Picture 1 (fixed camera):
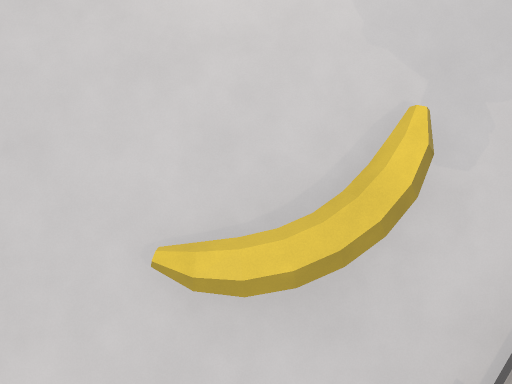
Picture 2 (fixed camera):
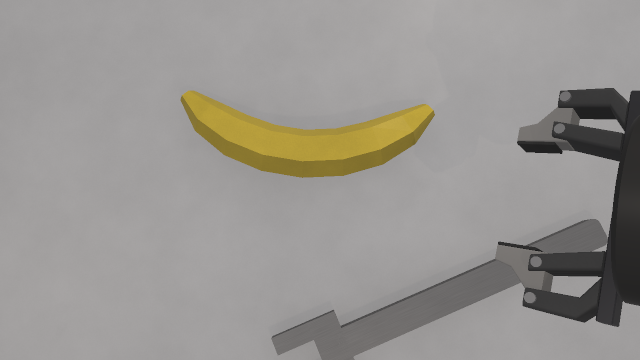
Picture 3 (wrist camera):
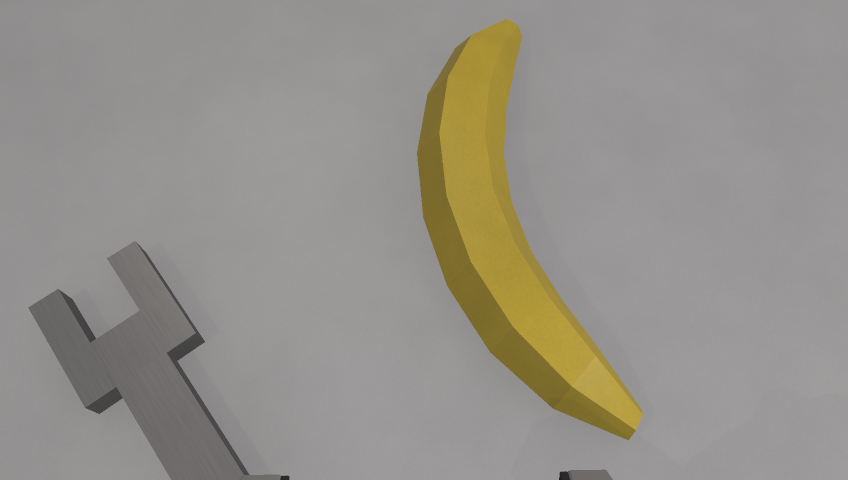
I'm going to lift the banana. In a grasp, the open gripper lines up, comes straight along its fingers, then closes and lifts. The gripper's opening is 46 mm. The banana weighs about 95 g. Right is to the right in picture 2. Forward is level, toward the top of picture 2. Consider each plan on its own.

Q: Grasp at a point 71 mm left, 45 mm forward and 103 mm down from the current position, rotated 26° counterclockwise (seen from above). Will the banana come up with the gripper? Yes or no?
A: Yes

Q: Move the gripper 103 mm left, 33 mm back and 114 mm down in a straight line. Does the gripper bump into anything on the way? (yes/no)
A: yes
